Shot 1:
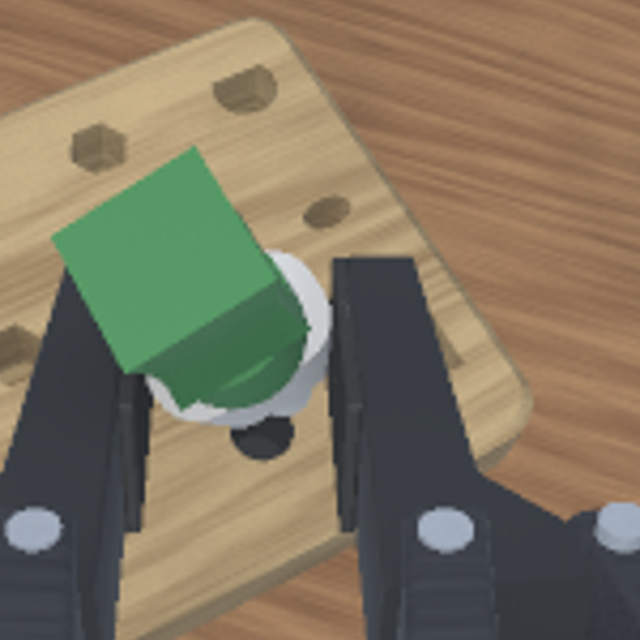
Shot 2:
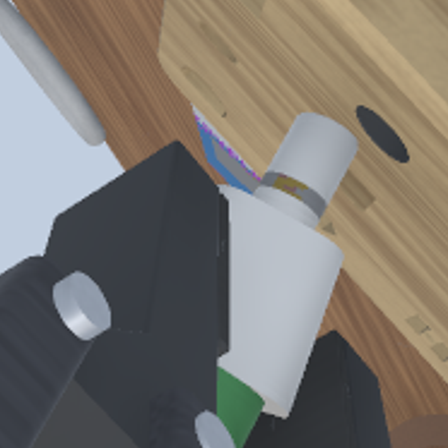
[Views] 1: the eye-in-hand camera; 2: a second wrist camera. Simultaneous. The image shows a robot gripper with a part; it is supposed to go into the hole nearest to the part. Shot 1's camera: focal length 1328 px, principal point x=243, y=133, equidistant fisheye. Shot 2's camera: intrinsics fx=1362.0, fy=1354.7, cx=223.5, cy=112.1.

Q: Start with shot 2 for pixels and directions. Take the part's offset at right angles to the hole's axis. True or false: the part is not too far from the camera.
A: False

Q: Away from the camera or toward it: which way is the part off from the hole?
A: away
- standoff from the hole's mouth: 3.4 mm

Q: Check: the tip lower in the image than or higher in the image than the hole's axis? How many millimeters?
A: higher, 4.3 mm

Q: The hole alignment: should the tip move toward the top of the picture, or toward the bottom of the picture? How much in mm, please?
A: down, 4.3 mm
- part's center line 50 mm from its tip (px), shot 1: x=189, y=288
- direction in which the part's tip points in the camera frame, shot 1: [0.20, 0.36, 0.91]
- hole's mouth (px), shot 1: x=262, y=430
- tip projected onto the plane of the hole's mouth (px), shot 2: x=350, y=111
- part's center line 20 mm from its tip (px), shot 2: x=244, y=282
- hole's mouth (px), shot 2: x=382, y=134

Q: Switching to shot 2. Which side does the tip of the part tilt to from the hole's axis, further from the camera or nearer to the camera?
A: further

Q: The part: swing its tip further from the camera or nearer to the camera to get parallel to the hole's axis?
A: nearer
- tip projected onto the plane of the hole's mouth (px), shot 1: x=281, y=397
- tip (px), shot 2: x=328, y=130
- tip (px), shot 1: x=283, y=387
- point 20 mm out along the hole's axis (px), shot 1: x=274, y=368

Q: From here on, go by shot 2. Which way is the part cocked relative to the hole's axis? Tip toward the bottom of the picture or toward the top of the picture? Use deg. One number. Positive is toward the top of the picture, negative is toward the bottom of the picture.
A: +18.7
